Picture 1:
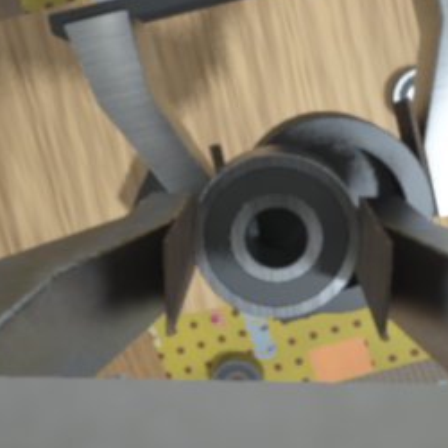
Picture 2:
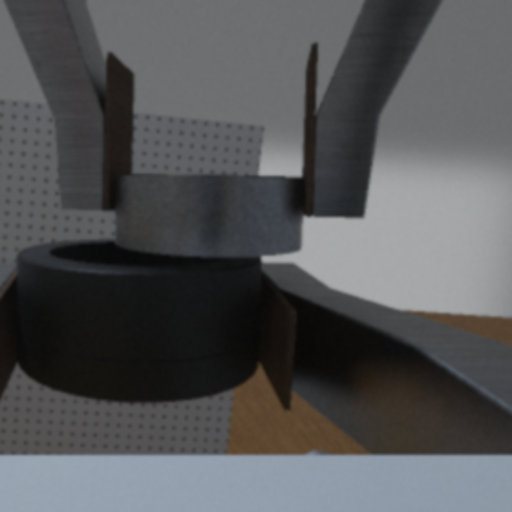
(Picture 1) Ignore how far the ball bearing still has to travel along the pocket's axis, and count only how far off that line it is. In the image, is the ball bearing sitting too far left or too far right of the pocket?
Left
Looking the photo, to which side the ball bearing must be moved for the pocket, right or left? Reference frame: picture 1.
Right
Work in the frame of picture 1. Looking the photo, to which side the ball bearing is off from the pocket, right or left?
Left
